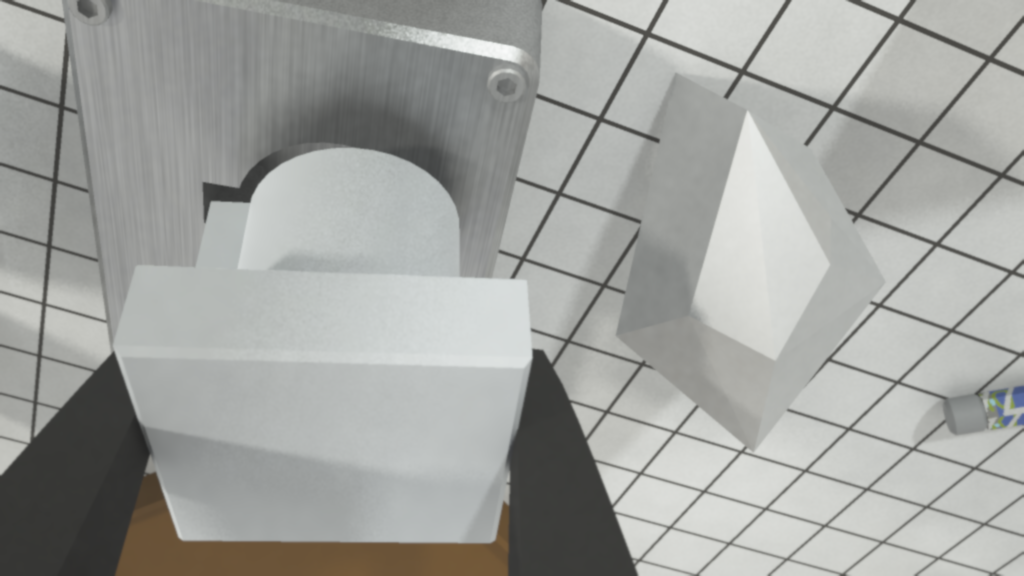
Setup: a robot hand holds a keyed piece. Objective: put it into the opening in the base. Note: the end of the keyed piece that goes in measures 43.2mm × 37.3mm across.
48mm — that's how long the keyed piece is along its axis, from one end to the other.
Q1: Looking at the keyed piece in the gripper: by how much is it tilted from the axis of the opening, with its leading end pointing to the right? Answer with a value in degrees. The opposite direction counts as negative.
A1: -6

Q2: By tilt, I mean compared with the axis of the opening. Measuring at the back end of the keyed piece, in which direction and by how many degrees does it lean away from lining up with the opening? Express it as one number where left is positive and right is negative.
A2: -6°

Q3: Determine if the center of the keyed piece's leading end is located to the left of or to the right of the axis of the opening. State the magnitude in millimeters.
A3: Right, 4 mm

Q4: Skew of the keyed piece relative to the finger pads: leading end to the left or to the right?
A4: Left

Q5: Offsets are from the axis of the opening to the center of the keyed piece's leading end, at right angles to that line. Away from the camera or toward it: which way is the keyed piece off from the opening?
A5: toward

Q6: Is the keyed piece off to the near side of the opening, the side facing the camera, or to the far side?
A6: near

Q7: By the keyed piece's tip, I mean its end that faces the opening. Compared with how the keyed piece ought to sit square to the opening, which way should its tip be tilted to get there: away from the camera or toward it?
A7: Away from the camera

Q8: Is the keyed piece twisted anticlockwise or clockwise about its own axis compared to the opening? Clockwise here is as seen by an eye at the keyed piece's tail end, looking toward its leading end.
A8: Anticlockwise

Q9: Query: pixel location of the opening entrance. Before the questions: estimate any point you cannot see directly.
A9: [335, 225]

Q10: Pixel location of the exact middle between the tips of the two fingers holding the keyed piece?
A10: [348, 348]

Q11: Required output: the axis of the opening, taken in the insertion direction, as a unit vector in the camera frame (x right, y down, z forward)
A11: [0.04, -0.67, 0.74]

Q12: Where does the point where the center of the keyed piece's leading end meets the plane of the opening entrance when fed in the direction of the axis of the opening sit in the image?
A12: [361, 201]

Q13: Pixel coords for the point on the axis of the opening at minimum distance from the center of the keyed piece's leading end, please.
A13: [328, 251]

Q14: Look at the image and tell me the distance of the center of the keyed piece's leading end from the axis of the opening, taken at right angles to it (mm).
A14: 8 mm
